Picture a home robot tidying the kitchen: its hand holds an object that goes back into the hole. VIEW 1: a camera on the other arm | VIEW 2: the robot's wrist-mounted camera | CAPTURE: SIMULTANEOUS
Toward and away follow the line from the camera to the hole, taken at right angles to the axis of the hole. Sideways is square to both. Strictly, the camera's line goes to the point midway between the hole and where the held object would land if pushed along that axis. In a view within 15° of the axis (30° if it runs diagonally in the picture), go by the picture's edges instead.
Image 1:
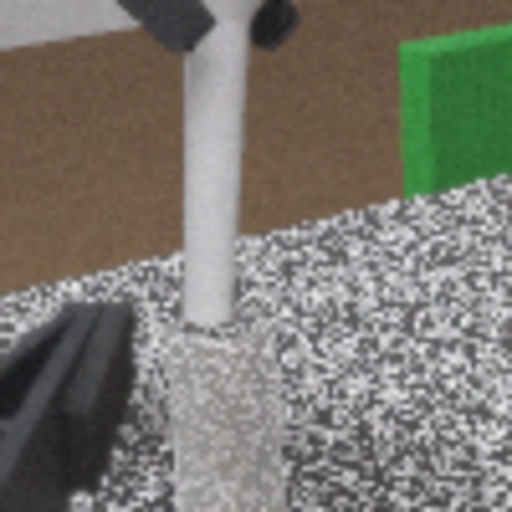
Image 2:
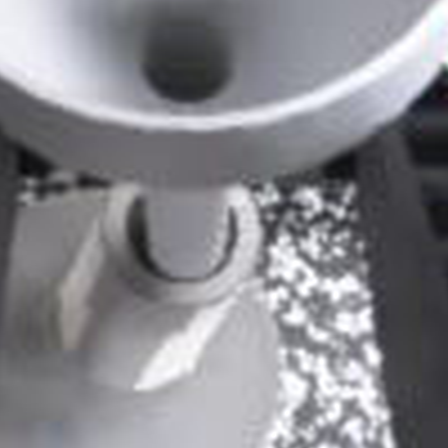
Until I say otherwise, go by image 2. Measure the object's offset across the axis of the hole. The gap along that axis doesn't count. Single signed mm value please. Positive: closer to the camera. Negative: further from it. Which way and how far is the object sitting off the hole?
1.5
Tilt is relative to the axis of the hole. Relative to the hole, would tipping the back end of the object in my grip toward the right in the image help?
Yes
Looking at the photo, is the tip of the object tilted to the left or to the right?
To the right.
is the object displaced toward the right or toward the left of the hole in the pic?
toward the right
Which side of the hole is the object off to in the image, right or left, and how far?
Right, 1.1 mm
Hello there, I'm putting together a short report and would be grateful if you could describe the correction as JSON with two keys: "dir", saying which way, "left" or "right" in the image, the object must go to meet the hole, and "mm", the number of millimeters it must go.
{"dir": "left", "mm": 1.1}
